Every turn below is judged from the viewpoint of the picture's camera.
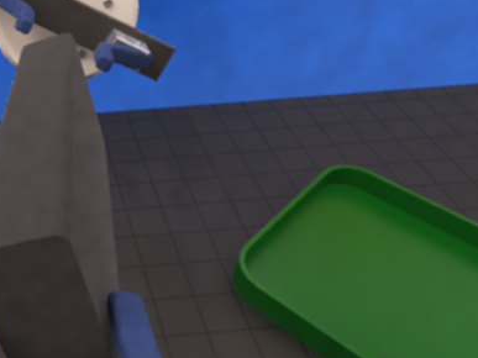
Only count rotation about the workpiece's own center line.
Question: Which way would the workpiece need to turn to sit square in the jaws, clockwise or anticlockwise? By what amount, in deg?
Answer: clockwise, 18.1 degrees
